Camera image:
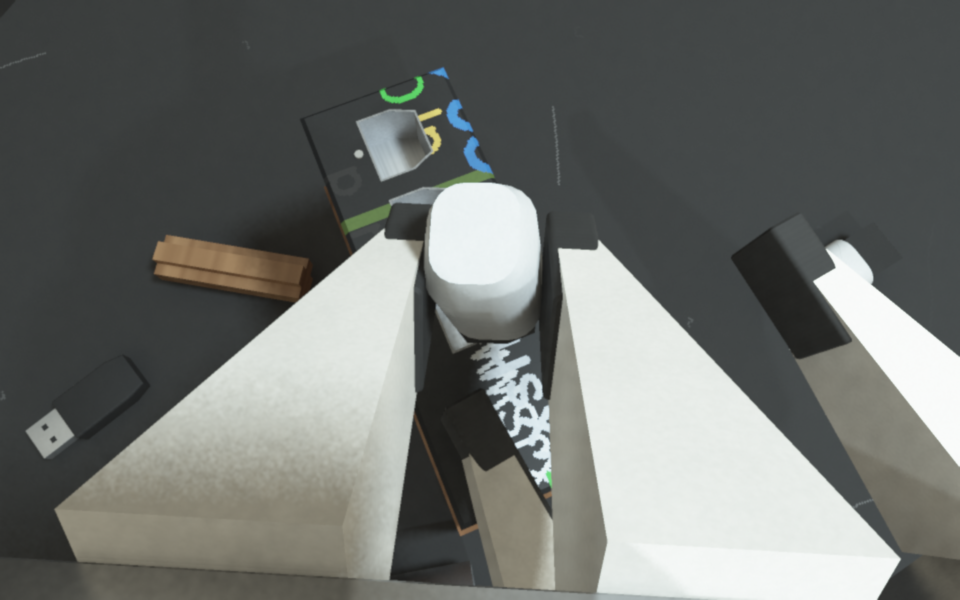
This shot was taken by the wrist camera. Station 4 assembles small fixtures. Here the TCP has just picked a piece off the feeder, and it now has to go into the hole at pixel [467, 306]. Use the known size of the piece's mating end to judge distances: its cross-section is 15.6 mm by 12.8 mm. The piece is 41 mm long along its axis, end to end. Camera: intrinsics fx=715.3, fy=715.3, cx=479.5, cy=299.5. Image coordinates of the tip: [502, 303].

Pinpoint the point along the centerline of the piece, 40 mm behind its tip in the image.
[475, 234]
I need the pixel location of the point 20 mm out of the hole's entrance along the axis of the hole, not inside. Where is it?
[466, 279]
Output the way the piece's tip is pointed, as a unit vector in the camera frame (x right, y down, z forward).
[0.12, 0.24, 0.96]
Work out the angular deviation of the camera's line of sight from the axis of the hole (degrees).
16°
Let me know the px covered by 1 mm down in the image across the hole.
4.3
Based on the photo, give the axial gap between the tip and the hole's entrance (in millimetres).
21.8 mm
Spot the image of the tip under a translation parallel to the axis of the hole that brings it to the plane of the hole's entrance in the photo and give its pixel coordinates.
[499, 331]
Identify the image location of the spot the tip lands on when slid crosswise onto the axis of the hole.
[466, 276]
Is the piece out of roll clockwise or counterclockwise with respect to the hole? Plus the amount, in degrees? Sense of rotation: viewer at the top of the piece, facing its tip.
Clockwise, 26°
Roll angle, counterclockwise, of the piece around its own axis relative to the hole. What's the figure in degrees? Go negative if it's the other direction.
-26
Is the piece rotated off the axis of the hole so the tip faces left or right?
Right
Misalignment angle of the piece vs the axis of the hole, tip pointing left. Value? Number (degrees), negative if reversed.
-7
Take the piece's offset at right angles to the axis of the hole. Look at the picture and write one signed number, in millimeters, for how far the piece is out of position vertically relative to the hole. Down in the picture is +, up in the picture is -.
+5.5 mm
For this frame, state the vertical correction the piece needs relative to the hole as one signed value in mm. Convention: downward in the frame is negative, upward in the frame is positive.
+5.5 mm
